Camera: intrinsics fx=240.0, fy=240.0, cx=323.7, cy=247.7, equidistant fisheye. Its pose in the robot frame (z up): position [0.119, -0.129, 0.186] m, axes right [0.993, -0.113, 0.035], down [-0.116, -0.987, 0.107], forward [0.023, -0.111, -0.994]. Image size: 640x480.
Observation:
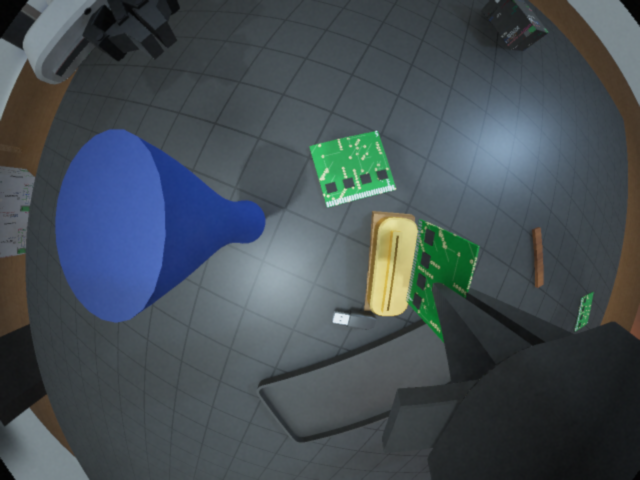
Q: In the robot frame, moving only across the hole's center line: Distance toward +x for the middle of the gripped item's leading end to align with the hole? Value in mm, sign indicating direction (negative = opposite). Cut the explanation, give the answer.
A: -8.8
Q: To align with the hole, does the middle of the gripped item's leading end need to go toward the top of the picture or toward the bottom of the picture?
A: Down
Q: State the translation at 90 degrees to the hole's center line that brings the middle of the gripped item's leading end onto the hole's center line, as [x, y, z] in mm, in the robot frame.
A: [-8.8, -12.9, -1.3]
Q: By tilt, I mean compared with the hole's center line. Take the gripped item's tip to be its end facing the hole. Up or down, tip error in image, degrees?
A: Up 8°
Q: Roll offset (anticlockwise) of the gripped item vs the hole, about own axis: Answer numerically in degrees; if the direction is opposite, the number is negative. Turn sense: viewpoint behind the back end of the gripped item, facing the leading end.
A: +3
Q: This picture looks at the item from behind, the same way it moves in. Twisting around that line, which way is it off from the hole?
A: Counterclockwise.
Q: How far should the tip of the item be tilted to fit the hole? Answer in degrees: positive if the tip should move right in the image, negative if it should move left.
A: +10°
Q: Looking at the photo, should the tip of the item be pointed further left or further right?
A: It should be pointed further right.
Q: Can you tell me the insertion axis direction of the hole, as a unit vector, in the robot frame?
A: [0.01, 0.09, -1.00]
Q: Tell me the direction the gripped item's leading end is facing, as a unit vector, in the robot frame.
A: [-0.14, 0.25, -0.96]
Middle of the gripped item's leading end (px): [413, 262]
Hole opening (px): [393, 275]
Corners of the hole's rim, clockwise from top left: [396, 236], [398, 236], [389, 310], [386, 310]
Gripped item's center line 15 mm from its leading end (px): [426, 272]
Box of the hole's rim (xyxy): [386, 236, 398, 310]
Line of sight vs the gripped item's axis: 40 degrees
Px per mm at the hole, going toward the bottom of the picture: 1.3
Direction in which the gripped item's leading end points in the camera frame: [-0.20, -0.33, 0.92]
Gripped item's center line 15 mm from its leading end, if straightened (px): [422, 269]
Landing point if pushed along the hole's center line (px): [404, 256]
